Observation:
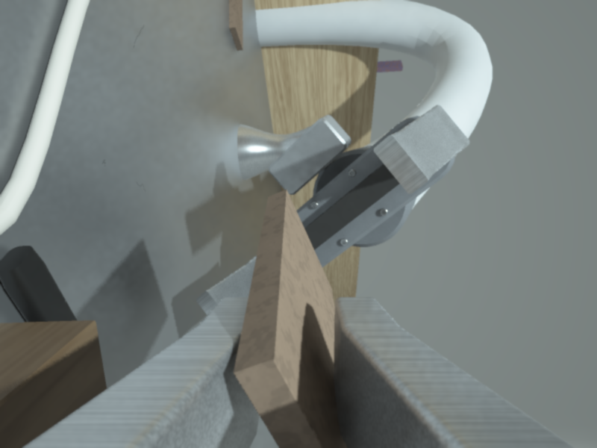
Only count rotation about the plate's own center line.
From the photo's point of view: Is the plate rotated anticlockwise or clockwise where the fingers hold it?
anticlockwise
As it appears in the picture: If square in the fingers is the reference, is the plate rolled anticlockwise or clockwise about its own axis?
anticlockwise
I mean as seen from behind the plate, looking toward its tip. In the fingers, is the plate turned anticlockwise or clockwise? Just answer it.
anticlockwise
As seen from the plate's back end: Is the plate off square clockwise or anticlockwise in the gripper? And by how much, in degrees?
23 deg anticlockwise
